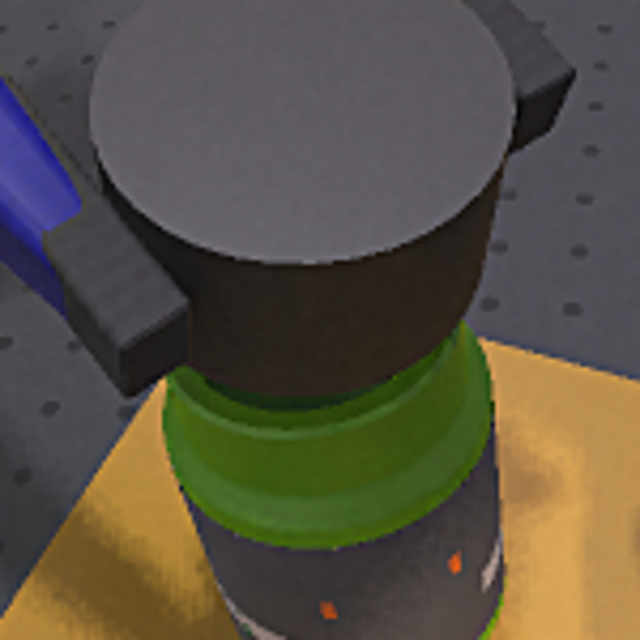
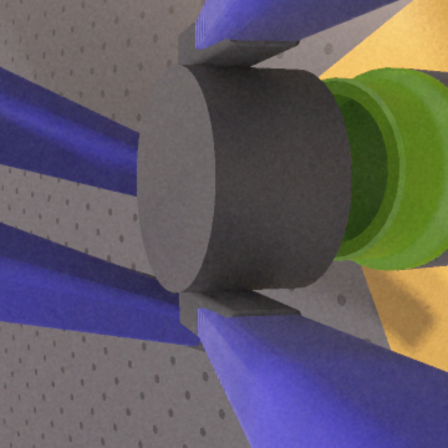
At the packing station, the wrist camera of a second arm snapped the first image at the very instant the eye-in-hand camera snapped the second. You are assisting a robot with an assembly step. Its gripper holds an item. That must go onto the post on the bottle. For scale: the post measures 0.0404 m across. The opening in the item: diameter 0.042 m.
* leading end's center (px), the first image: (301, 236)
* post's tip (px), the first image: (307, 313)
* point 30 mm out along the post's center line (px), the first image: (270, 132)
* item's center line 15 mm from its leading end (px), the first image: (301, 160)
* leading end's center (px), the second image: (291, 178)
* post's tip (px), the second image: (327, 169)
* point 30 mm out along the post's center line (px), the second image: (218, 169)
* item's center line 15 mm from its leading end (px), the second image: (226, 178)
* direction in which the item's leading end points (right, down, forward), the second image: [0.97, 0.00, 0.25]
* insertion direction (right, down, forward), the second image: [0.87, -0.01, 0.49]
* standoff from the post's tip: 11.5 mm
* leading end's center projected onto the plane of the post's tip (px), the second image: (331, 178)
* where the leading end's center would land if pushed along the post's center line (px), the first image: (314, 301)
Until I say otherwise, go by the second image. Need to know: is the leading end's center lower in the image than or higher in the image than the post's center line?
lower
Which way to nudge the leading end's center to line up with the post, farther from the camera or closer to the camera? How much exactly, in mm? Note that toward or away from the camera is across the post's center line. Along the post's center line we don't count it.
1.1 mm farther
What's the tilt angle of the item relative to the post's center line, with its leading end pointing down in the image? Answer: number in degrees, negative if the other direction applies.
0.4
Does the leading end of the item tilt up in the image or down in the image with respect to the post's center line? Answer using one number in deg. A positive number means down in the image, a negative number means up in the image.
0.4
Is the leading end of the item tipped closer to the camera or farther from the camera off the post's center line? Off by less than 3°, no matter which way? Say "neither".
closer
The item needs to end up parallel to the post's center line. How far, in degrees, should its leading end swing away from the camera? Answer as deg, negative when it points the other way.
14.5
